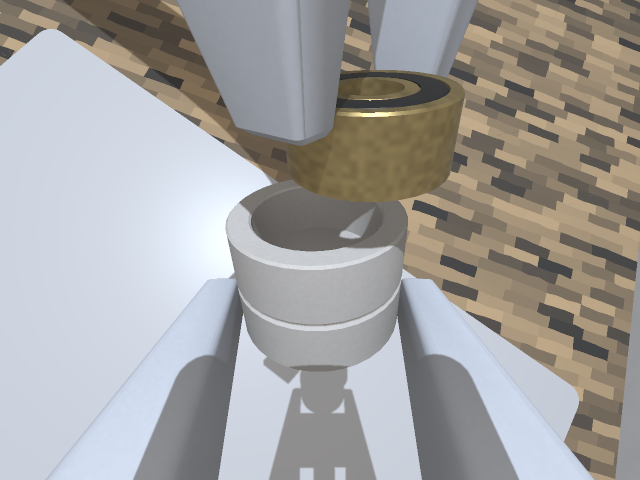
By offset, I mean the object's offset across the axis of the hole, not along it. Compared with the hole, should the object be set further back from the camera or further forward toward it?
Further back

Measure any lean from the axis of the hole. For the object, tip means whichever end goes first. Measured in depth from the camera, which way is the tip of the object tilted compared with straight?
Away from the camera

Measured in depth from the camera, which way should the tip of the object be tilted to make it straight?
Toward the camera

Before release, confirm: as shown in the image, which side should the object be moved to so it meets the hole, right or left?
Left

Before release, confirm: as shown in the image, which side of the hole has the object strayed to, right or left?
Right
